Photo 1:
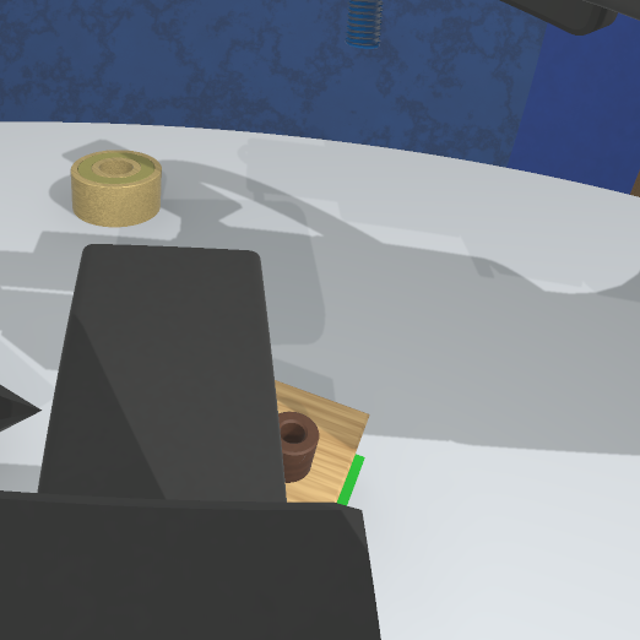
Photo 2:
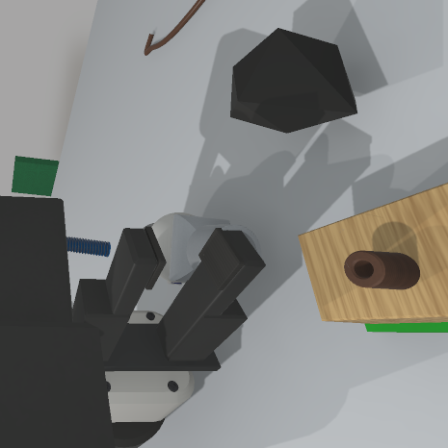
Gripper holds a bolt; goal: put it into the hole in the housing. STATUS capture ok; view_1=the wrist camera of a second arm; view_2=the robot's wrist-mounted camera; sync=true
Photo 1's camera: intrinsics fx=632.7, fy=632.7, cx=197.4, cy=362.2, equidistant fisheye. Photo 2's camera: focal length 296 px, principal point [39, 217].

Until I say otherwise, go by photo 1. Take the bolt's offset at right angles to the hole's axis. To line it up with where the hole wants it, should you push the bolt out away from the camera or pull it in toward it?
Pull in
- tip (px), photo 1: [362, 44]
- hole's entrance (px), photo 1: [292, 431]
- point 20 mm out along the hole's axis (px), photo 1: [310, 352]
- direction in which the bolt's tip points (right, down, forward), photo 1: [0.03, 0.72, 0.70]
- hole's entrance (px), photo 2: [362, 268]
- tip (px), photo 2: [108, 249]
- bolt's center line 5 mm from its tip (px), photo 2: [88, 246]
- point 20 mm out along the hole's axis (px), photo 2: [287, 264]
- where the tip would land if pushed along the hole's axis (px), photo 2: [366, 264]
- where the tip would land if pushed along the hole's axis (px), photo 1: [291, 424]
